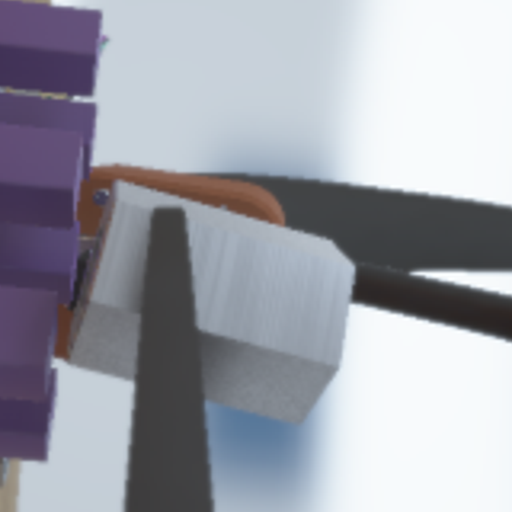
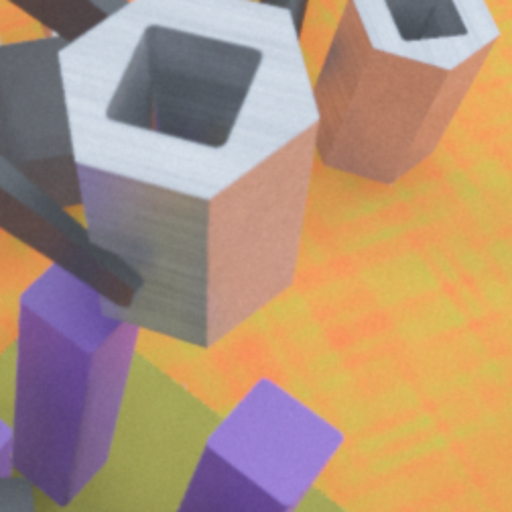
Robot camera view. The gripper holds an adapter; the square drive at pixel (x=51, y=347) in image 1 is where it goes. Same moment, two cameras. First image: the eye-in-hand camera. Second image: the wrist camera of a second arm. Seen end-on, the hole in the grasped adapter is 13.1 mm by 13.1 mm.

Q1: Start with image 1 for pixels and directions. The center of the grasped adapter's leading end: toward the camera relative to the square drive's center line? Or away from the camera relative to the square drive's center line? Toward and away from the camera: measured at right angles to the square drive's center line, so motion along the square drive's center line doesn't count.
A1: Toward
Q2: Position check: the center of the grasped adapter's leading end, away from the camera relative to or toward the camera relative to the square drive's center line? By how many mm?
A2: Toward, 6.9 mm
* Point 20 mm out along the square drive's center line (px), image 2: (97, 207)
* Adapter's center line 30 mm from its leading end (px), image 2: (184, 113)
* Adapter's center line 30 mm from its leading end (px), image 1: (284, 320)
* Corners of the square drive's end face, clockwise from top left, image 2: (16, 298), (78, 239), (150, 292), (90, 355)
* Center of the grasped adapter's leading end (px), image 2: (187, 253)
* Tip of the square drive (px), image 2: (84, 295)
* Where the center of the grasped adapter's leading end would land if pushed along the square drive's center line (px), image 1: (59, 264)
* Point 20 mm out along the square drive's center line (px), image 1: (183, 360)
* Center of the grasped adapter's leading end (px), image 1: (90, 267)
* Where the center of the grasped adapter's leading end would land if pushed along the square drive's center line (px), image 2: (181, 272)
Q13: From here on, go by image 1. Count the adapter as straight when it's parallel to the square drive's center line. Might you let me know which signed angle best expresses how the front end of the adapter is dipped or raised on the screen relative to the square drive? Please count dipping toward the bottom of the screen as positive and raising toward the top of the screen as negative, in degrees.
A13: -9°
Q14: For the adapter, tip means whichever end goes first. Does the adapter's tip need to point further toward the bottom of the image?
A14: Yes
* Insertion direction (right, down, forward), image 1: [-0.99, -0.11, -0.04]
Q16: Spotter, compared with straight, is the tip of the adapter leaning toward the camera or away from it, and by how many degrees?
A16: Toward the camera, 5°
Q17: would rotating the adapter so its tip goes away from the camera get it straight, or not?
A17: yes
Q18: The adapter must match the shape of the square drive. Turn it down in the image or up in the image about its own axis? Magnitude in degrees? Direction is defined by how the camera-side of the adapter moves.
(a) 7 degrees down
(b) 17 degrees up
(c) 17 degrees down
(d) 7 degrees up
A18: b
